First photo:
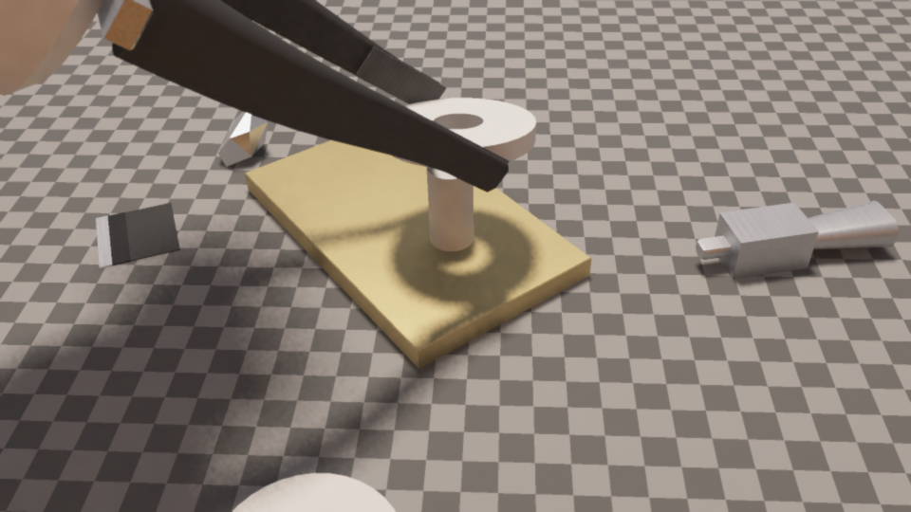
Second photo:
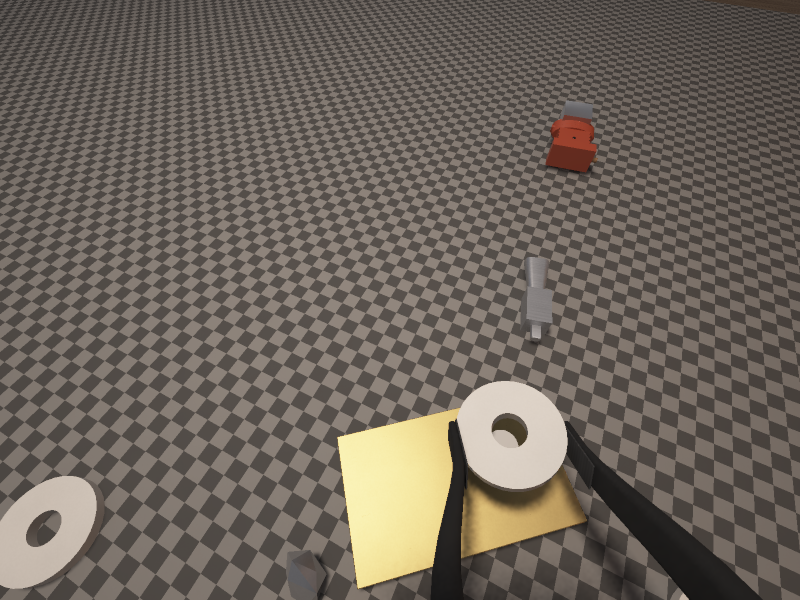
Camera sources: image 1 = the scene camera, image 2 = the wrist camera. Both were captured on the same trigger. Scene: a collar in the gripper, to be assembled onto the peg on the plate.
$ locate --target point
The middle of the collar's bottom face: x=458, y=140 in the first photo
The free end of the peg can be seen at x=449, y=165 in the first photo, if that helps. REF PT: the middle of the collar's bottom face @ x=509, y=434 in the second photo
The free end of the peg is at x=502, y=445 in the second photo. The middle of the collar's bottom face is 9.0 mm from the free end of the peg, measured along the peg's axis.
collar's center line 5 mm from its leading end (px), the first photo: x=458, y=125
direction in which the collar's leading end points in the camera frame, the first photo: [0.01, 0.89, 0.46]
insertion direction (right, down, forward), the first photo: [0.02, 0.77, 0.64]
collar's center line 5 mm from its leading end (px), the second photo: x=509, y=431
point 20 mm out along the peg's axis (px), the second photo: x=513, y=435
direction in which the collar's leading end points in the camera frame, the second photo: [0.20, 0.61, 0.77]
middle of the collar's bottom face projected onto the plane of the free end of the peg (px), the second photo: x=504, y=439
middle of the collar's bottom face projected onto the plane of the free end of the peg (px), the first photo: x=459, y=165
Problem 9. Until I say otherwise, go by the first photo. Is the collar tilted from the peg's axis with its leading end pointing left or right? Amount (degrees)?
0°
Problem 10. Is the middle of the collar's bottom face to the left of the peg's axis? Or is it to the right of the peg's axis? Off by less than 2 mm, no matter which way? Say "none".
right
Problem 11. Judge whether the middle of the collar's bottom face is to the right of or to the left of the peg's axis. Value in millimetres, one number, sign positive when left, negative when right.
-3
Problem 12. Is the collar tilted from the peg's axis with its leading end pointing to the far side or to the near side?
near side
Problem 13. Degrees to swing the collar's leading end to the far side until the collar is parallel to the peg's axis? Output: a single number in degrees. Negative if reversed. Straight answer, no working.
12
